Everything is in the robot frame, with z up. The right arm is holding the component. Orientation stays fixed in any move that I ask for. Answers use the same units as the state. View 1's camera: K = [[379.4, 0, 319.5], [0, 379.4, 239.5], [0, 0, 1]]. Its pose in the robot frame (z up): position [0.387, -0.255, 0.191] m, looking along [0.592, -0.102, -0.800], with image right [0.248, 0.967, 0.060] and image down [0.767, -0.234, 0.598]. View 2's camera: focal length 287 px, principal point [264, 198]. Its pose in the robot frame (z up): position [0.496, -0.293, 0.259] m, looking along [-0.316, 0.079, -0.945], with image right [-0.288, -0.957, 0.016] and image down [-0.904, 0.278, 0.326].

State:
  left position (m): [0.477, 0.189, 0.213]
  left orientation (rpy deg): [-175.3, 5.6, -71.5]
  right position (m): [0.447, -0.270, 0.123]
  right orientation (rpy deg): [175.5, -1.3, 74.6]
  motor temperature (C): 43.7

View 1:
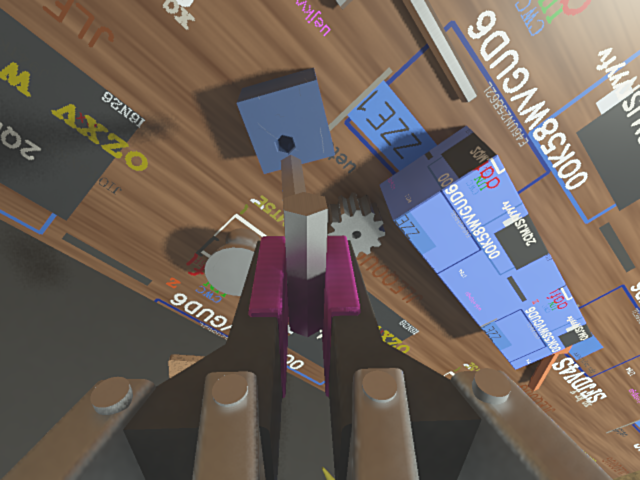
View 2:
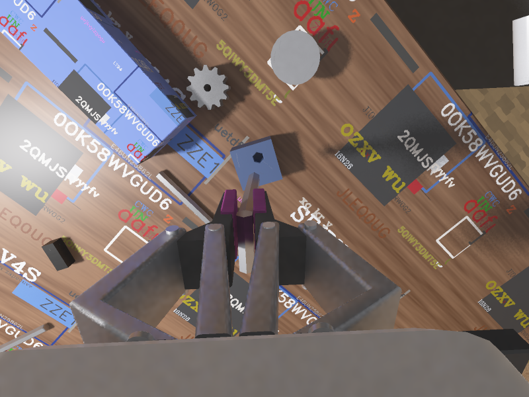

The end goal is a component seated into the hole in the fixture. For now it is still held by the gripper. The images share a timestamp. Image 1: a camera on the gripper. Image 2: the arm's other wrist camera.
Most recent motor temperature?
43.7 C

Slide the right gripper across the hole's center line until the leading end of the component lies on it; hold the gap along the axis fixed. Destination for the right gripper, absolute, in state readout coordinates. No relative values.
[0.453, -0.275, 0.123]

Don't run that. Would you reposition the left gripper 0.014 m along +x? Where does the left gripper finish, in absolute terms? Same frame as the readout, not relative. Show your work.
Now at [0.477, 0.189, 0.213]
Move by [0.014, 0.000, 0.000]
x: 0.477 + 0.014 = 0.491
y: 0.189 + 0.000 = 0.189
z: 0.213 + 0.000 = 0.213
=> [0.491, 0.189, 0.213]
